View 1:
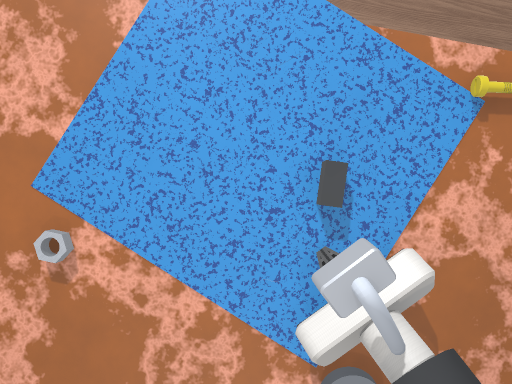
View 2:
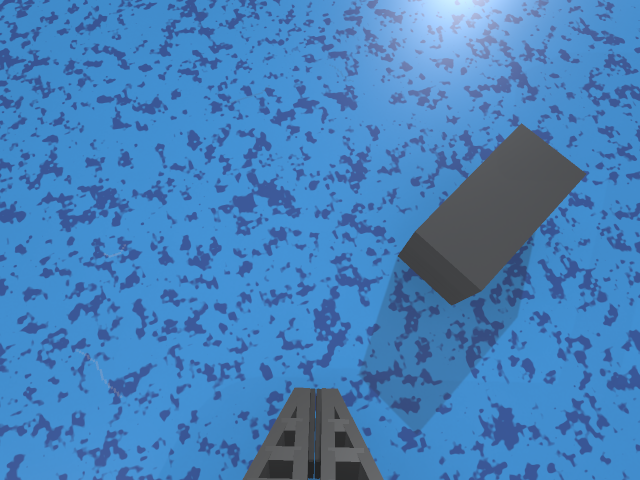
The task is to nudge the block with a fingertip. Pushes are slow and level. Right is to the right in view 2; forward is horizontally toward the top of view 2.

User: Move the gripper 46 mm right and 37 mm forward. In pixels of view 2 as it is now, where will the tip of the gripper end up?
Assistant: (461, 273)

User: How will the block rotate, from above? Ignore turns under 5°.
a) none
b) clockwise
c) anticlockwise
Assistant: c

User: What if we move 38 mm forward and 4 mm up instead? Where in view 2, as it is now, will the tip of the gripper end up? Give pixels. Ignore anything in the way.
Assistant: (316, 266)

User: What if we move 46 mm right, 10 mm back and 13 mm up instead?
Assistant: (496, 443)

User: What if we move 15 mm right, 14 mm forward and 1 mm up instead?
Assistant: (367, 349)

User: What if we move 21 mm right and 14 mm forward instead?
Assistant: (385, 348)

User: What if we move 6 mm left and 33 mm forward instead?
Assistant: (297, 284)

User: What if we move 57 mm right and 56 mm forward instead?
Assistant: (490, 218)
